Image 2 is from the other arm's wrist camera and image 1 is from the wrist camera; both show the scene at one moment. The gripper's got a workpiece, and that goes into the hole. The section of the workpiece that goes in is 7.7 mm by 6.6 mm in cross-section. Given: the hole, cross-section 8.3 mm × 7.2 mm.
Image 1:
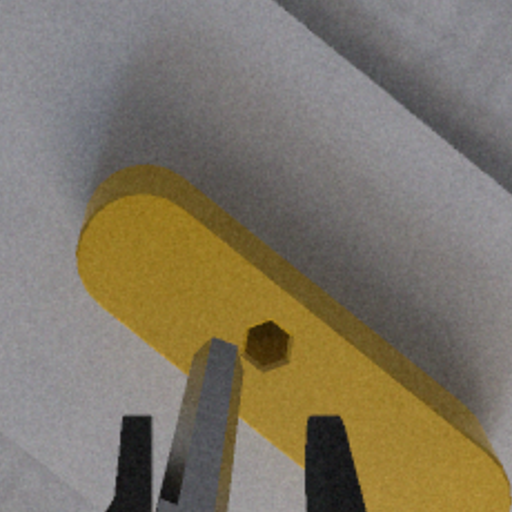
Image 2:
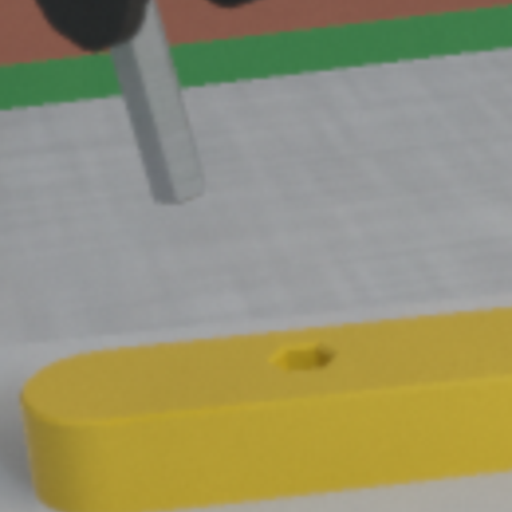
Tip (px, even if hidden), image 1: (218, 361)
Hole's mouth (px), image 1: (267, 345)
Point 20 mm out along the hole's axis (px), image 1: (279, 412)
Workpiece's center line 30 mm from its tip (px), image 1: (199, 472)
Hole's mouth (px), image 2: (302, 356)
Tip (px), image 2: (181, 194)
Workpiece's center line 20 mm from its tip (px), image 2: (139, 49)
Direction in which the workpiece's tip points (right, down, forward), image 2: [0.18, 0.85, 0.49]
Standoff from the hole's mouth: 0.0241 m
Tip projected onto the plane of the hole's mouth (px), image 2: (200, 361)
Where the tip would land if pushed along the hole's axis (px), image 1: (212, 287)
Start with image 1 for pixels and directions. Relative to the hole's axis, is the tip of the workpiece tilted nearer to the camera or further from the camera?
Further
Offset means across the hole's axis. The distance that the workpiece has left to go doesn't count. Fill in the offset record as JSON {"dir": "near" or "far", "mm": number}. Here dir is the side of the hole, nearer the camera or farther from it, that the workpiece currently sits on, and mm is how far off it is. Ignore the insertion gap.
{"dir": "near", "mm": 11.3}
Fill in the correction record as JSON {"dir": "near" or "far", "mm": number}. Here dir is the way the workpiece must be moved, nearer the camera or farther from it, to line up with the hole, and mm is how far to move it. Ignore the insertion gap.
{"dir": "far", "mm": 11.3}
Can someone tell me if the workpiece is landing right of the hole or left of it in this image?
It's landing left of it.
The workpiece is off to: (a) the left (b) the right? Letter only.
a
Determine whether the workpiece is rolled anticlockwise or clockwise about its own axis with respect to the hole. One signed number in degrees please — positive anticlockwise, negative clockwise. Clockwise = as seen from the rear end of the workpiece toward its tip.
23
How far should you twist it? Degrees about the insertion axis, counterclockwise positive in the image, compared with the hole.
-23
